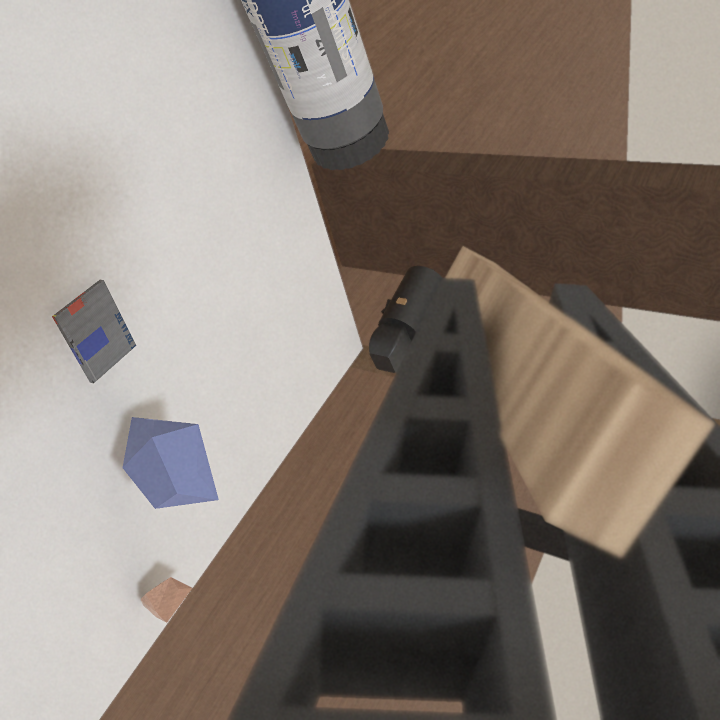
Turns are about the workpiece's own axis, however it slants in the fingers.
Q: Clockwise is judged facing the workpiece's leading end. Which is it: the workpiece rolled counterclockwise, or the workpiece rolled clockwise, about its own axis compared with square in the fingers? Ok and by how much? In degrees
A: counterclockwise, 24°
